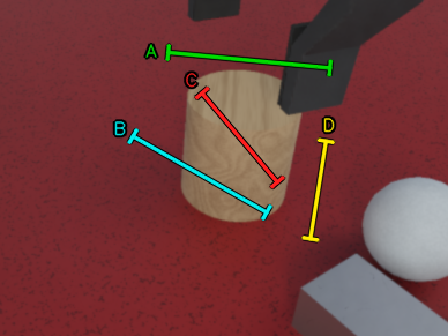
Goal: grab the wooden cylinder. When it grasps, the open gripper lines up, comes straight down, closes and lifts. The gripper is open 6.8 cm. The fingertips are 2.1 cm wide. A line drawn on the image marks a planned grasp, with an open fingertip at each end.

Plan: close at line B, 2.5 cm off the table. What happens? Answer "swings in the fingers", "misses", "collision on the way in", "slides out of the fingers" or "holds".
slides out of the fingers
